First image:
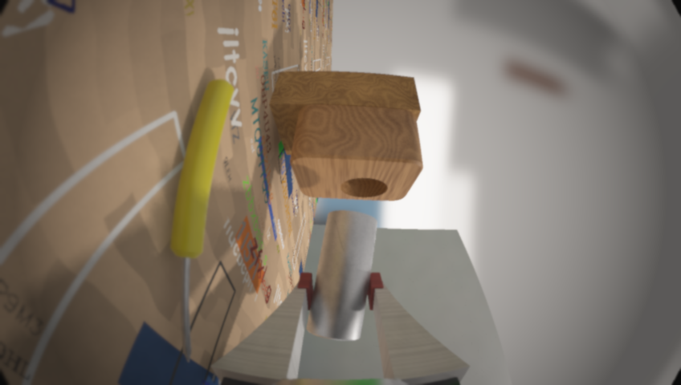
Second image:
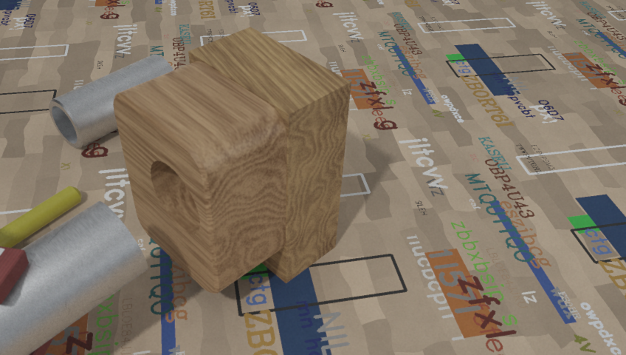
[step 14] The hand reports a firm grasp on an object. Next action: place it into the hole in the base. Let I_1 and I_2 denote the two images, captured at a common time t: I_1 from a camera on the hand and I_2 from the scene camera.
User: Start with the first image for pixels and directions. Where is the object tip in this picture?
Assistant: [352, 219]
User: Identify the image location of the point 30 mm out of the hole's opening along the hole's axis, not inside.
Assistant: [363, 231]
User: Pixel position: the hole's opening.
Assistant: [363, 188]
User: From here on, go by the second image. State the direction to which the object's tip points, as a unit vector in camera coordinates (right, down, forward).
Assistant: [0.71, -0.53, 0.48]
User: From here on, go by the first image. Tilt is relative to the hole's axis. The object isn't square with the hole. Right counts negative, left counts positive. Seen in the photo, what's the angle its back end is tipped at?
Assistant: 6.5°
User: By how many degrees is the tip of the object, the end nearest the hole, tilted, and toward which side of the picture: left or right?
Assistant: 6.5° to the right
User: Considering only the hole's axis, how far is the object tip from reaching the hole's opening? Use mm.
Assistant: 22.9 mm
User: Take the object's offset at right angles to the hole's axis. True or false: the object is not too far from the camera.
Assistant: True
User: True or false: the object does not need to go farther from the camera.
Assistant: False
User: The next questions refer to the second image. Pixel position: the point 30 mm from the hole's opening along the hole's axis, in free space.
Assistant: [105, 236]
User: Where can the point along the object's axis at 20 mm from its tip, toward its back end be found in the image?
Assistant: [75, 267]
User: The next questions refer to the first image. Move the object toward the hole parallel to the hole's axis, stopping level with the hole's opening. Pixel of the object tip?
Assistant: [353, 186]
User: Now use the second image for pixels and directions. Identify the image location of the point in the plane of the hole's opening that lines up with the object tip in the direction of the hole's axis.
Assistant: [172, 207]
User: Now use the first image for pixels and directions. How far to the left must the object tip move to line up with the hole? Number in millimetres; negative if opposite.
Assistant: -6.9
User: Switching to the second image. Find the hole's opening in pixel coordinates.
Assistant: [174, 198]
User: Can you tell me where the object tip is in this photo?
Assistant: [122, 236]
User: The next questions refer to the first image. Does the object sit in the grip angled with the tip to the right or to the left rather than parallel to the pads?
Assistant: Right
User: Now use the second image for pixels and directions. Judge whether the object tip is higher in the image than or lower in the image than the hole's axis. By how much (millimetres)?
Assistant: Lower, 2.9 mm
